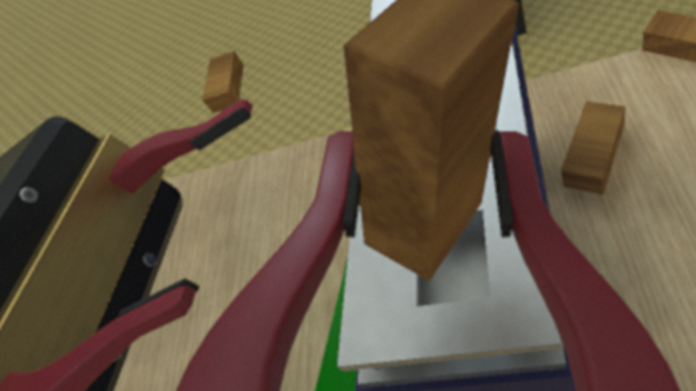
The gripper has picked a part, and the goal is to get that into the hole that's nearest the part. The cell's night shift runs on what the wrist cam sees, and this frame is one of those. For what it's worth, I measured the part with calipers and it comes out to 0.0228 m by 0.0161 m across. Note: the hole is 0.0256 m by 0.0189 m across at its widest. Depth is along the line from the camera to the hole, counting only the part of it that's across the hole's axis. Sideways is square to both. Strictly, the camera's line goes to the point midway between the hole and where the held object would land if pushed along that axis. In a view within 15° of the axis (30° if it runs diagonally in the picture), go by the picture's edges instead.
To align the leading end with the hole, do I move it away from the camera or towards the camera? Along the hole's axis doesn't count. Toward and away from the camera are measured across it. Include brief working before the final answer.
Leading end at (424, 224), hole at (451, 255)
Gap along the axis ≈ 27.3 mm
Pushed straight in, it lands at (453, 279)
Its miss has a component of 22.2 px towards the camera
Scale that way ≈ 3.43 px/mm
Offset = 22.2 / 3.43 = 6.5 mm
Answer: Away

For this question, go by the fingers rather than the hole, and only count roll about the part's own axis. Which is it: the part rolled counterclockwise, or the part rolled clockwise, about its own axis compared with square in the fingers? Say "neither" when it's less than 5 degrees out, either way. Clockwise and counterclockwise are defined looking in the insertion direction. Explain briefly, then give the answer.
Across its leading end, its midline runs from (395, 208) to (455, 240)
Square in the fingers, that would run from (389, 223) to (459, 224)
So it's rolled about 31° clockwise
Answer: Clockwise

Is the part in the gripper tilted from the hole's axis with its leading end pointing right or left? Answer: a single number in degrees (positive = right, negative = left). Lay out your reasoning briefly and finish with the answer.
Leading end at (424, 224)
50 mm back along its center line: (434, 40)
If it were straight, that would be at (335, 52)
The difference has a component of 93.0 px right
At about 6.66 px/mm, that's 93.0 / 6.66 = 14.0 mm
Its tail end leans asin(14.0 / 50) = 16° that way, so its leading end points left
Answer: -16

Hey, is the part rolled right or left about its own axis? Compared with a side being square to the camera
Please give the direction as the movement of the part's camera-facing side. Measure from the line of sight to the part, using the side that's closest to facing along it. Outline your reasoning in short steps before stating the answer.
Across its leading end, its midline runs from (395, 208) to (455, 240)
Square to the camera, that would run from (390, 222) to (459, 225)
So it's rolled about 29° left
Answer: Left

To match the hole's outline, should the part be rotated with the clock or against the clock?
against

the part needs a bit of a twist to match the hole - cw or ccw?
ccw

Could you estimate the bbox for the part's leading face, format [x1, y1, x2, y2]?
[366, 175, 479, 280]

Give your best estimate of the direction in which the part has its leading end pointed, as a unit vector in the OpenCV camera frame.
[-0.03, 0.65, 0.76]

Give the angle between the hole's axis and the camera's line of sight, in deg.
31
